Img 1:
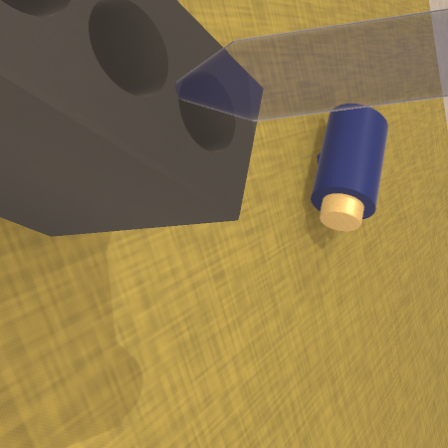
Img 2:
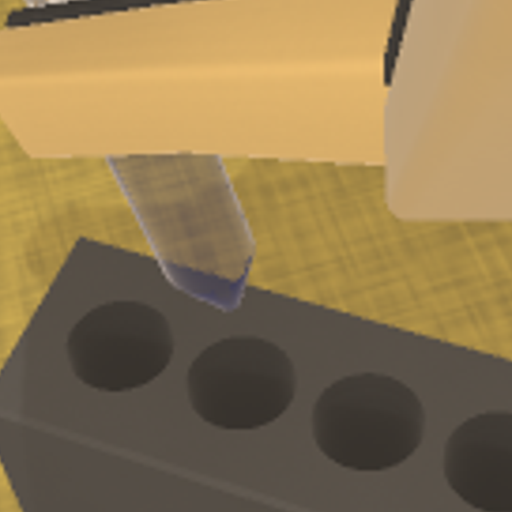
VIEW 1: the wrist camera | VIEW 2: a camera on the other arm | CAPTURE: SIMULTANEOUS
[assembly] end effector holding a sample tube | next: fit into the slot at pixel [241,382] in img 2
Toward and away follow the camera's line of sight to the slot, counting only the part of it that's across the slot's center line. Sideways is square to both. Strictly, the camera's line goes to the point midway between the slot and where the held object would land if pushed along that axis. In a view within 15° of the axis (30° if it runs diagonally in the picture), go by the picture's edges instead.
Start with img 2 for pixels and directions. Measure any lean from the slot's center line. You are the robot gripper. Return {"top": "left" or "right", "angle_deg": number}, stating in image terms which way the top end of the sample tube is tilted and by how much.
{"top": "left", "angle_deg": 10.0}
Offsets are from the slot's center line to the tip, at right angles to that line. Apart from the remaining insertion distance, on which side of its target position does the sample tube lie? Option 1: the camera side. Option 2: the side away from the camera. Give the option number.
2
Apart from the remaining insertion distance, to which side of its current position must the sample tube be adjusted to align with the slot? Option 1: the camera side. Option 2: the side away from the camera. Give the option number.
1
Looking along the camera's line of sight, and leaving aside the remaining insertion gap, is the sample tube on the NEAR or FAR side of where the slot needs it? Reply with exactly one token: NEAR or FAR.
FAR
